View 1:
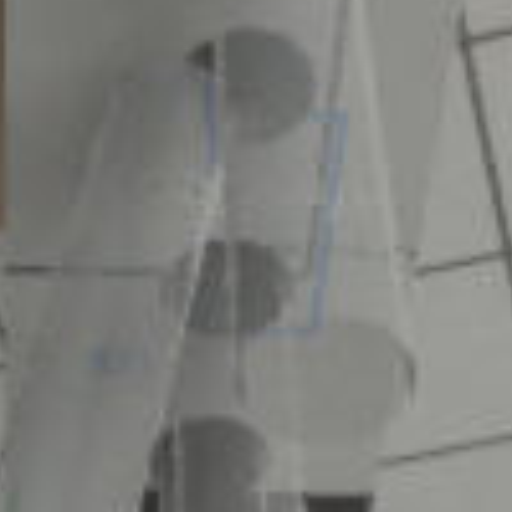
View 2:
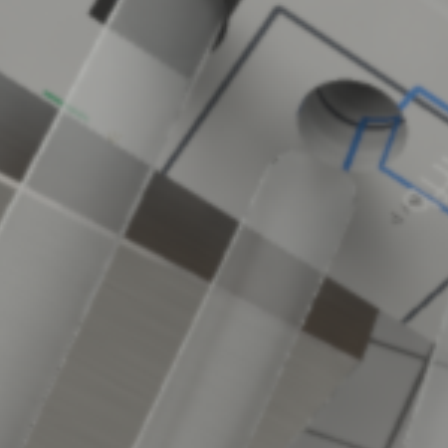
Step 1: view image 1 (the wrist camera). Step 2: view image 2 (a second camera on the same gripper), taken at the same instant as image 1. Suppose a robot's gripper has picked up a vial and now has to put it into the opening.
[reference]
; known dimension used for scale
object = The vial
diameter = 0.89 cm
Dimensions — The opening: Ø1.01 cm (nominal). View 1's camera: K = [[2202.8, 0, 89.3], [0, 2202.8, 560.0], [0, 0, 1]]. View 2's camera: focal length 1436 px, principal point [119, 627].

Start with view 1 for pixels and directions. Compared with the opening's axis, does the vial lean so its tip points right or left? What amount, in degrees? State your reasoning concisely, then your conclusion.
Tip at [174, 108]
30 mm back along its center line: [91, 397]
If it were straight, that would be at [187, 406]
The difference has a component of 94.5 px left
At about 16.38 px/mm, that's 94.5 / 16.38 = 5.8 mm
Its rear end leans asin(5.8 / 30) = 11° that way, so its tip points right
So: Right, 11°
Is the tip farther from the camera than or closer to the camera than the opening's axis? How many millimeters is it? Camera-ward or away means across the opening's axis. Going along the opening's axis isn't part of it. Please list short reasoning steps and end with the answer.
View 1: tip at [174, 108], opening at [246, 88]
View 2: tip at [314, 181], opening at [351, 127]
Let g be the gap along the axis, d the offset away from view 1's camera, and s the offset to the right in view 1
s ≈ -5.1 mm
In view 1 it looks 0.9 mm out along the axis: 0.59 g + 0.81 d + 0.02 s = 0.9
In view 2 it looks -1.4 mm across the axis (right is positive): 0.99 d + 0.15 s = -1.4
Solving: g = 2.6 mm, d = -0.6 mm
So: Closer, 0.6 mm
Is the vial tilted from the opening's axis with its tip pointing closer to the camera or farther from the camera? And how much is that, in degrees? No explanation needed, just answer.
Farther, 1°
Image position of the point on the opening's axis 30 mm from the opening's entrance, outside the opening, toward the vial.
[269, 379]
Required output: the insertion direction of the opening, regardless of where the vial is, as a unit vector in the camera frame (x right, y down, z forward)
[0.00, -0.74, 0.67]
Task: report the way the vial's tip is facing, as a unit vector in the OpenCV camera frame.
[0.19, -0.72, 0.66]
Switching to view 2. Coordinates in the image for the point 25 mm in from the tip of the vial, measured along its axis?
[209, 407]
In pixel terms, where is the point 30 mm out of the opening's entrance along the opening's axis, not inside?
[254, 378]
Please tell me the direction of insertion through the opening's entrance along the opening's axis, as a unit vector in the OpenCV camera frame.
[0.33, -0.82, 0.46]
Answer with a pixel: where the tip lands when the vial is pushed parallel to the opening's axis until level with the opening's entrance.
[321, 162]
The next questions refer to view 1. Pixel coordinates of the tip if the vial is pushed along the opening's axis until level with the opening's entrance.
[173, 86]
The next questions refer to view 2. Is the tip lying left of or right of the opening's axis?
Left
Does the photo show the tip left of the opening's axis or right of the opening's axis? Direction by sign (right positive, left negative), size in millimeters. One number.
-1.4
